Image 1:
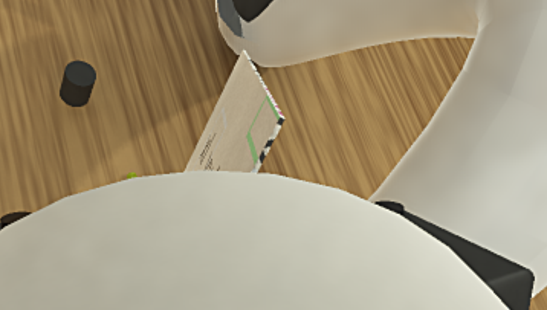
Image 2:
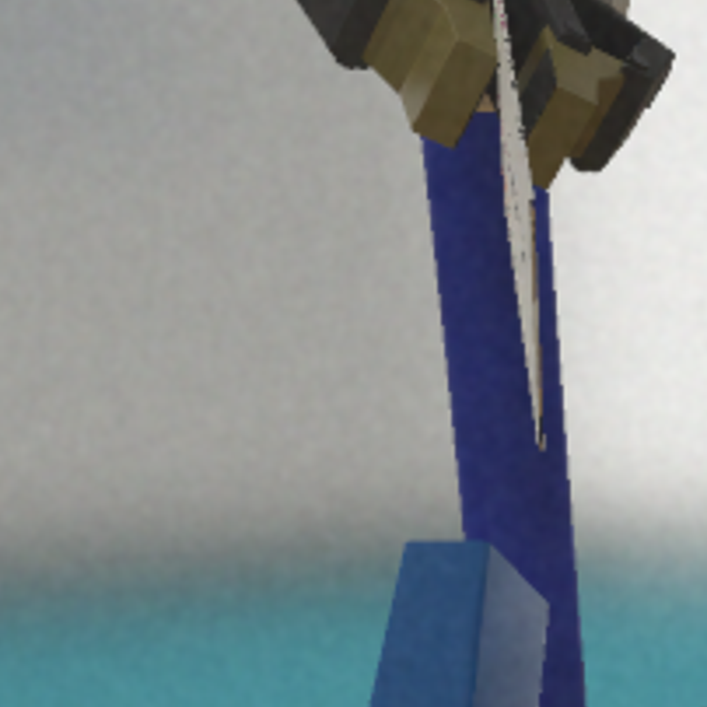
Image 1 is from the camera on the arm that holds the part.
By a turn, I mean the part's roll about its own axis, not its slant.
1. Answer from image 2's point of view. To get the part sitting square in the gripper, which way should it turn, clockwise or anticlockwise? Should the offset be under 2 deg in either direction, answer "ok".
clockwise

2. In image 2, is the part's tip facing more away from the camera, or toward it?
toward

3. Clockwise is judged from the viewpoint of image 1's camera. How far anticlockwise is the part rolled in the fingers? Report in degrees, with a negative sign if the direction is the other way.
-27
